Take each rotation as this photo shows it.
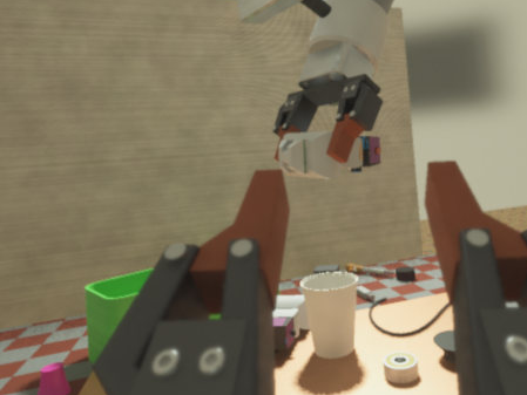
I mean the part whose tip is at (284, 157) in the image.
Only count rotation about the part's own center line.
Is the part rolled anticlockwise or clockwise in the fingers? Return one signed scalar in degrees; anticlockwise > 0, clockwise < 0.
-4
